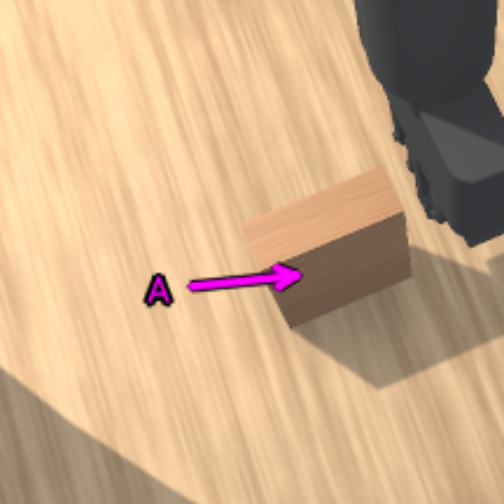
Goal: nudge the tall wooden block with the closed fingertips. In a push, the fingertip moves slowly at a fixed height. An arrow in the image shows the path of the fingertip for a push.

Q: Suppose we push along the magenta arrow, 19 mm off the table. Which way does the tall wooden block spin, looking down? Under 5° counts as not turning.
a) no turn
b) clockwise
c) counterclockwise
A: a
